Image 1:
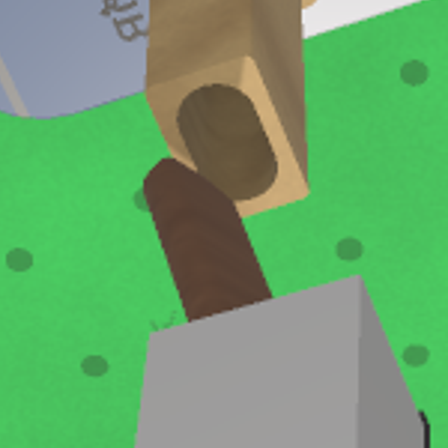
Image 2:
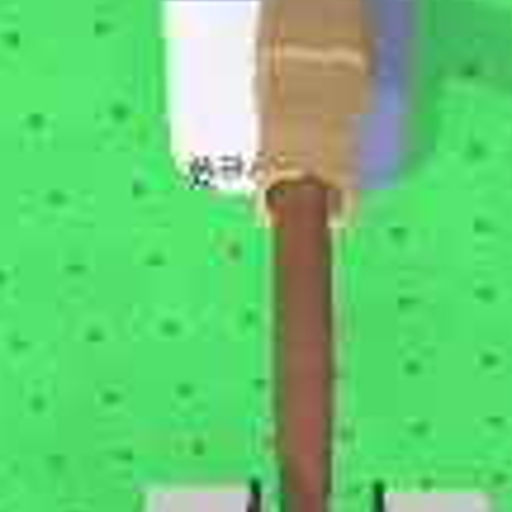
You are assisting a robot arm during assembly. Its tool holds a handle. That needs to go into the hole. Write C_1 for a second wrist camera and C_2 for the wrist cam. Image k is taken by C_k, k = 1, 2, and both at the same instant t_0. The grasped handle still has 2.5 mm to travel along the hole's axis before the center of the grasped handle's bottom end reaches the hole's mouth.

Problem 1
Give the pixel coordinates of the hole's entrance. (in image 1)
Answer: (227, 143)
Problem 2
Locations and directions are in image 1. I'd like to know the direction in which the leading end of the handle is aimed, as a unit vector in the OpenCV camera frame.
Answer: [-0.20, -0.49, 0.85]
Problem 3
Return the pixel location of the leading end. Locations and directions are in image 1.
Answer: (182, 178)
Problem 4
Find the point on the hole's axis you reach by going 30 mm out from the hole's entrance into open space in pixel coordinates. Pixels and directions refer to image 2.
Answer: (298, 317)
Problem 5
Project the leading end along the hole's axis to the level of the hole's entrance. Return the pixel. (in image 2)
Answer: (301, 173)
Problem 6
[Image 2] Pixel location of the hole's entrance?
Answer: (303, 199)
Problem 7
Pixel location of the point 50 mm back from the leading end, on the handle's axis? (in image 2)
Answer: (304, 463)
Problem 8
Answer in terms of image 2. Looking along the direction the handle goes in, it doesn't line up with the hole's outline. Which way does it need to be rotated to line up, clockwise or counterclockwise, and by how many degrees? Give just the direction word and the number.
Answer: clockwise 32
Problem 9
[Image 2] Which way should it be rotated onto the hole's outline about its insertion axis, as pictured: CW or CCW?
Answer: CW
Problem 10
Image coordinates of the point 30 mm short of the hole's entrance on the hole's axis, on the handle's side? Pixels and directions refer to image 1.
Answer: (226, 359)
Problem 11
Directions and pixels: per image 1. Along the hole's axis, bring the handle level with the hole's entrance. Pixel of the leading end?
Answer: (182, 162)
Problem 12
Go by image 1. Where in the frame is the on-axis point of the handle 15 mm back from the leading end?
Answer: (214, 263)
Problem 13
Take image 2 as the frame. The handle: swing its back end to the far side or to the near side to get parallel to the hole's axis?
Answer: Near side
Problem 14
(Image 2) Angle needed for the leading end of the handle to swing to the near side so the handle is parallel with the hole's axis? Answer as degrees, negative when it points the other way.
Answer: -12
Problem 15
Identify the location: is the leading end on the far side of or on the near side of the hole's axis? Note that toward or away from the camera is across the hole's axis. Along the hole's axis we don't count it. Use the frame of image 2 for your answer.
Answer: Near side
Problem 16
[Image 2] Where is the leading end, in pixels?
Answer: (300, 182)
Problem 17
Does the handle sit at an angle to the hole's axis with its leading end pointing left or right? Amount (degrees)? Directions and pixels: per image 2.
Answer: Left, 2°
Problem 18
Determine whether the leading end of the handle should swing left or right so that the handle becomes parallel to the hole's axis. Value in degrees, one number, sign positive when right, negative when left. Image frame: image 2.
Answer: 2
